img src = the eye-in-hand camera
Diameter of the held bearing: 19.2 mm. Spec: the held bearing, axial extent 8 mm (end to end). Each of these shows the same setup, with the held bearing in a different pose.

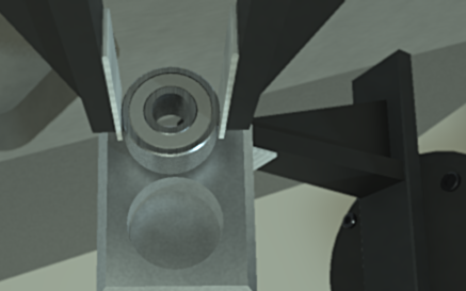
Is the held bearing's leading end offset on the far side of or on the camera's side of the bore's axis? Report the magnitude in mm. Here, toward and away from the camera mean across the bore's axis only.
far side, 19 mm
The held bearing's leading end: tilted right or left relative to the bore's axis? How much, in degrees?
0°

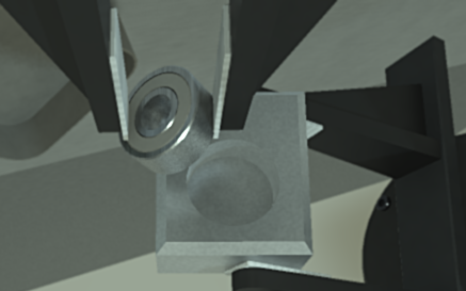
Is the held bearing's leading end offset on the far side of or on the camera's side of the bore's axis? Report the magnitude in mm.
far side, 8 mm
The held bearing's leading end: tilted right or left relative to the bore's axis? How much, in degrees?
right, 33°

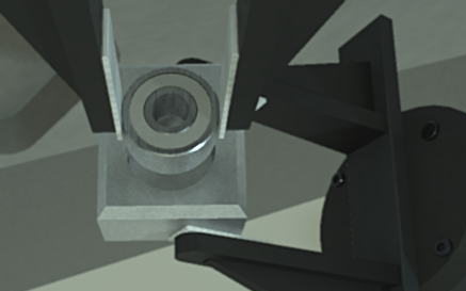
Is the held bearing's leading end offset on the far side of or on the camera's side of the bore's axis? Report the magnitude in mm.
0 mm
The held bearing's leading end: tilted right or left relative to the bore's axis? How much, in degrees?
0°

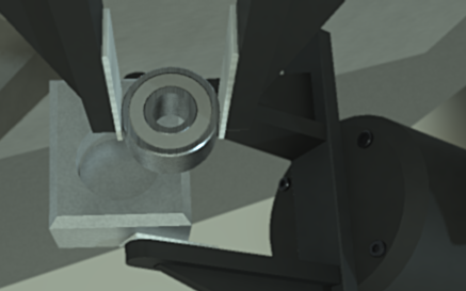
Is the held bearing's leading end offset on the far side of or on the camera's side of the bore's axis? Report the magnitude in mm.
0 mm
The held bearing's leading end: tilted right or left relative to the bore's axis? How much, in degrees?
right, 3°

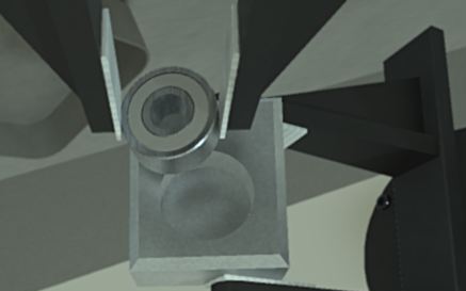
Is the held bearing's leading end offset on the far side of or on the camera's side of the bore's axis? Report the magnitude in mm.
far side, 13 mm
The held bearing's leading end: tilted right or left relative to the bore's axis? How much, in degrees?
right, 6°

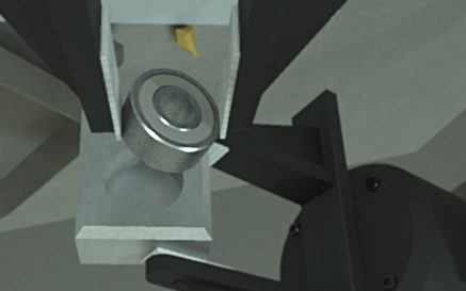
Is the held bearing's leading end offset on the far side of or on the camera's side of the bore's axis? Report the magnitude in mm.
camera's side, 3 mm
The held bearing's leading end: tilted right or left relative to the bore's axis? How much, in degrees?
left, 20°

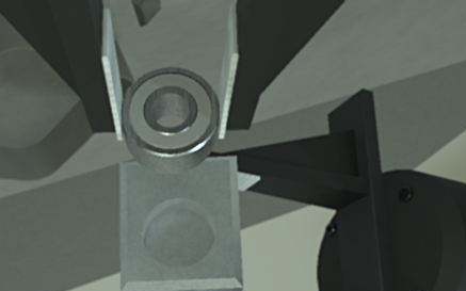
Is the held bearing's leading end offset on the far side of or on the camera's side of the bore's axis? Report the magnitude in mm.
far side, 9 mm
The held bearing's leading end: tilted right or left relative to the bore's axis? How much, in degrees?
left, 3°

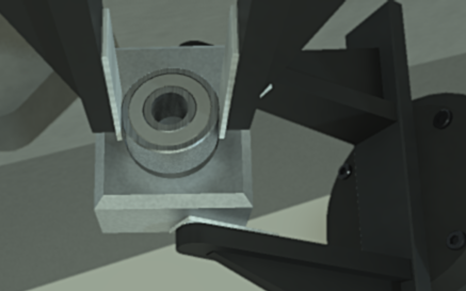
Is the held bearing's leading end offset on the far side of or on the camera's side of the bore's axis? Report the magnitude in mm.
0 mm
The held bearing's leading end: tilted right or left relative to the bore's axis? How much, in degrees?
right, 3°
